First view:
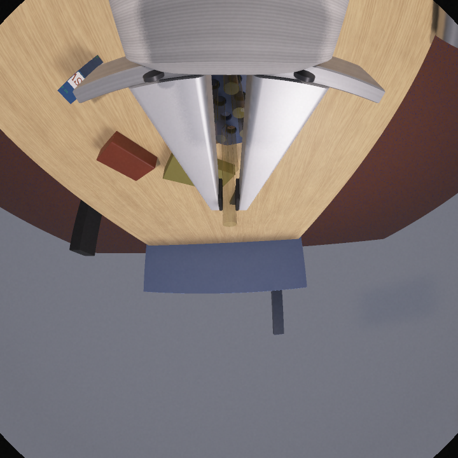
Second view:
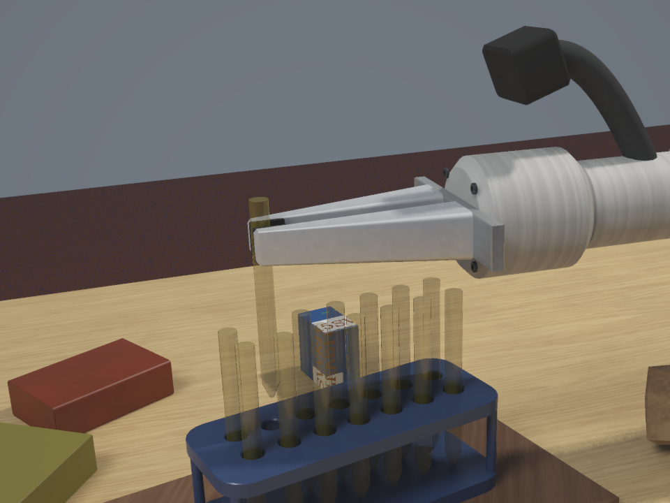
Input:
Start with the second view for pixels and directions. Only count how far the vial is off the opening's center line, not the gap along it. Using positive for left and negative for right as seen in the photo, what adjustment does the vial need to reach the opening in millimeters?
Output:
+0.8 mm
